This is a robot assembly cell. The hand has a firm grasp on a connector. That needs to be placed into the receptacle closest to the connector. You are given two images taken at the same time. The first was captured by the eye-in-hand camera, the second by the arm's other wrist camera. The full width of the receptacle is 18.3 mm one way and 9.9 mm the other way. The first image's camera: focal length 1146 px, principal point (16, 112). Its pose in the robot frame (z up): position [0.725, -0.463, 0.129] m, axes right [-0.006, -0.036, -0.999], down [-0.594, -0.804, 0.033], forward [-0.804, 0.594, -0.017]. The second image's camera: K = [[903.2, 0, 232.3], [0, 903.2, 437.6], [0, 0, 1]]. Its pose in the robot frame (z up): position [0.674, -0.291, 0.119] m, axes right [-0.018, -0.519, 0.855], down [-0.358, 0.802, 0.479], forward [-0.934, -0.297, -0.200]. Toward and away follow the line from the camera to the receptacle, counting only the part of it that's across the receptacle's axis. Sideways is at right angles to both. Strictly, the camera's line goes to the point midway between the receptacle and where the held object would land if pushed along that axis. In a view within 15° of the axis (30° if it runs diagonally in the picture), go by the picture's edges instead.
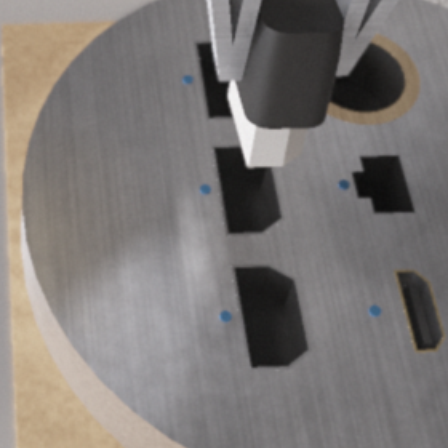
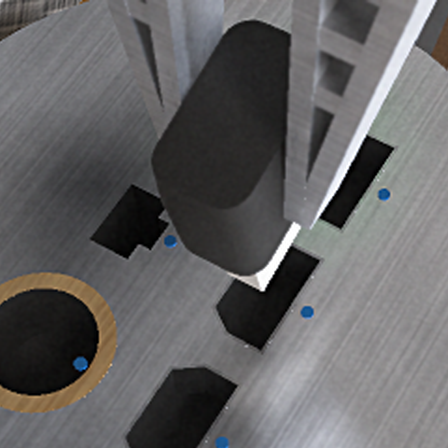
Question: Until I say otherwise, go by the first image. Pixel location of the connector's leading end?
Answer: (265, 130)
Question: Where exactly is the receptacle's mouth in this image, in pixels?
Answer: (248, 188)
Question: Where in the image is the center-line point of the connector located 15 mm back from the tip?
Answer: (278, 60)
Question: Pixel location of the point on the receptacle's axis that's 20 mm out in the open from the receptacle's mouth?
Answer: (267, 123)
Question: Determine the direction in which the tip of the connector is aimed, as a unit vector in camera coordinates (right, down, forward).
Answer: [0.00, 0.76, 0.65]
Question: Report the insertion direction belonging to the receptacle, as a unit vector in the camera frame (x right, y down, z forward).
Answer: [0.01, 0.59, 0.80]
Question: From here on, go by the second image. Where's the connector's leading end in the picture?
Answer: (265, 222)
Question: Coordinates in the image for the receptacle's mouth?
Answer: (263, 290)
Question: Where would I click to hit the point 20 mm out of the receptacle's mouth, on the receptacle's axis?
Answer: (265, 214)
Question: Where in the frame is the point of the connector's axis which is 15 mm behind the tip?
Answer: (252, 171)
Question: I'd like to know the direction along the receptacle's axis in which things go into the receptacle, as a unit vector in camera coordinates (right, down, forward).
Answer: [0.02, 0.36, 0.93]
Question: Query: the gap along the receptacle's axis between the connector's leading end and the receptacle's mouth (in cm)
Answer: 1.80
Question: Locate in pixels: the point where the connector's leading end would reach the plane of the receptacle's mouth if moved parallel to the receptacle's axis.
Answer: (264, 289)
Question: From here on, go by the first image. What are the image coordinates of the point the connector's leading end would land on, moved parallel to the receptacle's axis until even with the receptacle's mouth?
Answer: (248, 189)
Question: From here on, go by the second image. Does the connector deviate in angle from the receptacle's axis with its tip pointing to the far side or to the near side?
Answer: Far side
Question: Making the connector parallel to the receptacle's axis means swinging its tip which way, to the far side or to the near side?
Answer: Near side
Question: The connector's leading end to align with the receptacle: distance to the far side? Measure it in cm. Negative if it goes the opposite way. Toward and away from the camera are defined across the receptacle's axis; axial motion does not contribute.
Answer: -0.01
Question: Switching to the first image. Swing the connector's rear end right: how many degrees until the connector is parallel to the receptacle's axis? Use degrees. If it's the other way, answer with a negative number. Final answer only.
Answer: 3.9
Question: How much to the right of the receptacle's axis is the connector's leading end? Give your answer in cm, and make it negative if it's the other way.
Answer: 0.00
